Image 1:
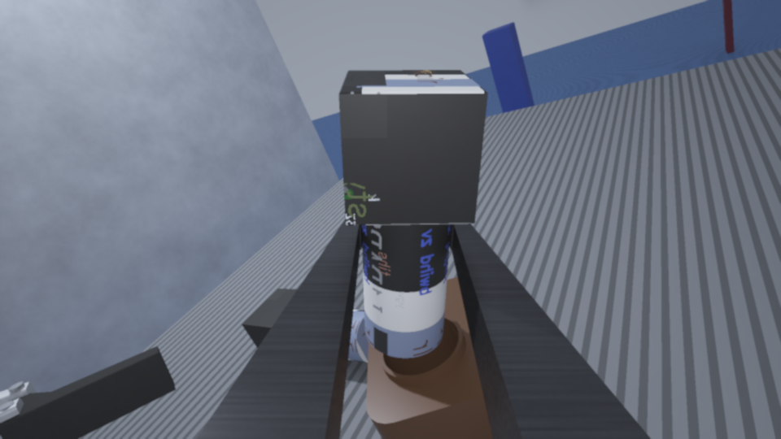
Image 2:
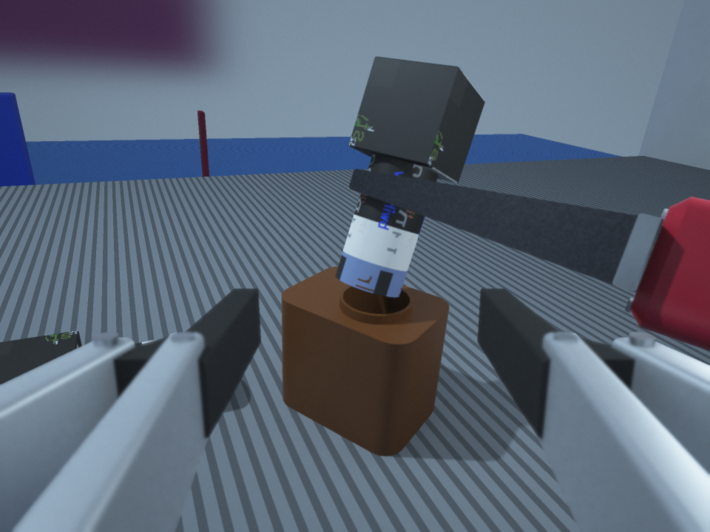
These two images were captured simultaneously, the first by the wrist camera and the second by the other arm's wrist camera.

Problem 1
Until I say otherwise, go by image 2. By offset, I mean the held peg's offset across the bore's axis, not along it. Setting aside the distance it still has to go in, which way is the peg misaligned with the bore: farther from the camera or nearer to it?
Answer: Nearer
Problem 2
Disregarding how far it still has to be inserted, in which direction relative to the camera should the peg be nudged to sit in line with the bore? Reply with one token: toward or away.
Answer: away
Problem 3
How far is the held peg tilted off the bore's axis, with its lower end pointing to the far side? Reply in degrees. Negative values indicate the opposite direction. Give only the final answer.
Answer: -17
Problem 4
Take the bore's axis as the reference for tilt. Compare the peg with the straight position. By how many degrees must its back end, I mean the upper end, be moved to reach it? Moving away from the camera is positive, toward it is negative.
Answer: -17°
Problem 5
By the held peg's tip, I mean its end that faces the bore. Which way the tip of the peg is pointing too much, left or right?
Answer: It points too much to the left.
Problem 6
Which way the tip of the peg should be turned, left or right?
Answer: It should be turned to the right.
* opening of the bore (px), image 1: (420, 343)
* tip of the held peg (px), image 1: (404, 329)
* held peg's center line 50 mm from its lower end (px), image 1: (406, 220)
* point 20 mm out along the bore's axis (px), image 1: (402, 305)
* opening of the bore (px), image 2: (376, 297)
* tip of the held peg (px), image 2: (367, 285)
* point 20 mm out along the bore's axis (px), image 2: (379, 259)
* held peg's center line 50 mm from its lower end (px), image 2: (399, 183)
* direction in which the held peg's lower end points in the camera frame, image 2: [-0.29, 0.95, 0.12]
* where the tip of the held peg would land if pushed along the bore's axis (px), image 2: (366, 298)
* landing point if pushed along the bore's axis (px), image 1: (409, 341)
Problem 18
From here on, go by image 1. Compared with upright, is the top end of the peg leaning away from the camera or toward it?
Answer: toward
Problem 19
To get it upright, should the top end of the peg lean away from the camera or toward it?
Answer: away
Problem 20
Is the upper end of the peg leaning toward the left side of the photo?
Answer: No
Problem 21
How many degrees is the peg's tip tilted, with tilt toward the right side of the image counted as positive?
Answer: -20°
